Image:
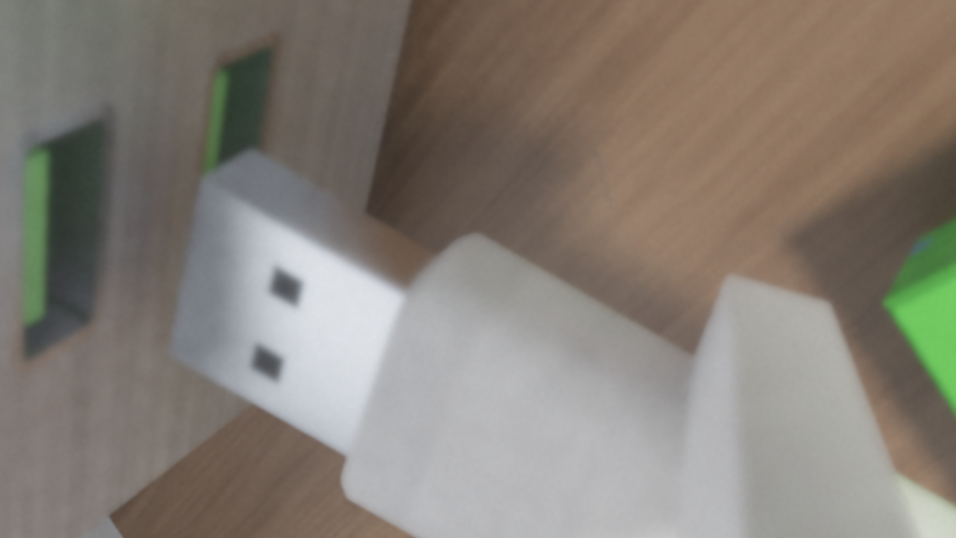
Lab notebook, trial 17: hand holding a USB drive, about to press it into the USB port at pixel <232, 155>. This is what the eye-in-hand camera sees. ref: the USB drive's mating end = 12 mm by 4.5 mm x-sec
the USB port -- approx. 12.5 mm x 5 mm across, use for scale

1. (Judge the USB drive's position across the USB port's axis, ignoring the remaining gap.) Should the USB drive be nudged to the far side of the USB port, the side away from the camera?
Yes
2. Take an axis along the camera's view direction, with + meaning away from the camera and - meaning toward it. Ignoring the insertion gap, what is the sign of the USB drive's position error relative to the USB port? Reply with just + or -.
-
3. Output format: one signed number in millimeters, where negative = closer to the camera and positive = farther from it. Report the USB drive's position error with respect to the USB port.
-3
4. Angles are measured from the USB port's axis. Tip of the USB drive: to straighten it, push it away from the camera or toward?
Away
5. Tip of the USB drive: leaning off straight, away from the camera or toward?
Toward
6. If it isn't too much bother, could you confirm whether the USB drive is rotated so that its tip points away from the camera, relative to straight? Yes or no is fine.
No
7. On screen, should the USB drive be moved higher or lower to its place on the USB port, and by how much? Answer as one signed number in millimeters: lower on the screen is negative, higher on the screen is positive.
+5 mm
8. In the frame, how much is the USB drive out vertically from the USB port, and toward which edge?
5 mm, toward the bottom edge
